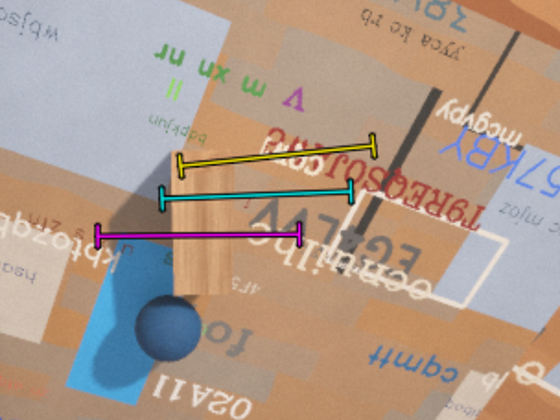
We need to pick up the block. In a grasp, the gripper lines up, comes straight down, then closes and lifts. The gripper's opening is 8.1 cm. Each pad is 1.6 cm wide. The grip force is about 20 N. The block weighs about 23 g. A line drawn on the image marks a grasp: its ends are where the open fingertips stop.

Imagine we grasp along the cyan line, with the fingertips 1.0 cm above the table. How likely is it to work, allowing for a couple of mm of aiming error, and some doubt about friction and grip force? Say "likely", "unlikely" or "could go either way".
likely
